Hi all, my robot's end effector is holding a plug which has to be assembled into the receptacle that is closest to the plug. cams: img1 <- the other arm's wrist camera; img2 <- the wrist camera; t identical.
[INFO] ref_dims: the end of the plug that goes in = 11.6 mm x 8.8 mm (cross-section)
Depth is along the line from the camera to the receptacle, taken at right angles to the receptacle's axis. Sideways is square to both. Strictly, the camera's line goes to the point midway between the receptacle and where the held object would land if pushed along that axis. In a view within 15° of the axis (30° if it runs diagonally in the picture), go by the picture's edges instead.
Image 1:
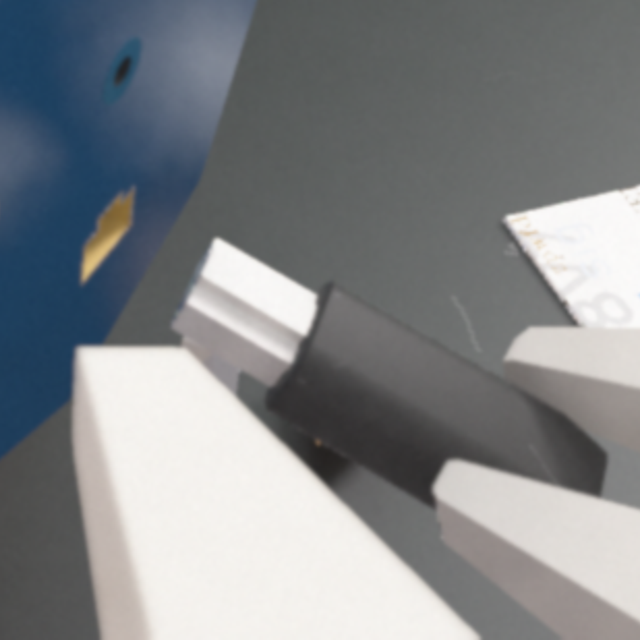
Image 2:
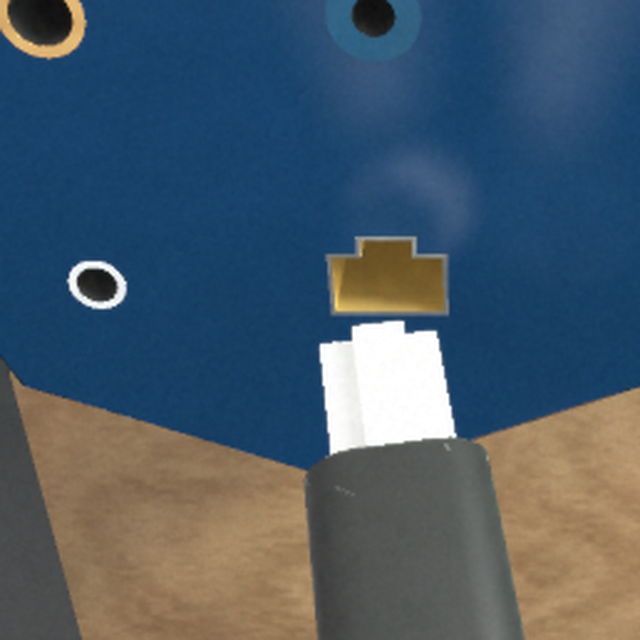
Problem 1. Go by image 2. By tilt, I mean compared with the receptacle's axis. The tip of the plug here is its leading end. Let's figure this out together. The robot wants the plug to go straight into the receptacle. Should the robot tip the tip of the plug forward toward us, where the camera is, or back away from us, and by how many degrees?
Back away from us, 14.8 degrees.

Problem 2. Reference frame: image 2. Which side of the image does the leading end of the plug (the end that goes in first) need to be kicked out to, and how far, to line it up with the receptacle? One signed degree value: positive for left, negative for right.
-12.2°

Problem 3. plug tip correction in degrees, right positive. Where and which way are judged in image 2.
12.2

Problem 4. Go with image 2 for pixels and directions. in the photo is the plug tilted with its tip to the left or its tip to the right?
left
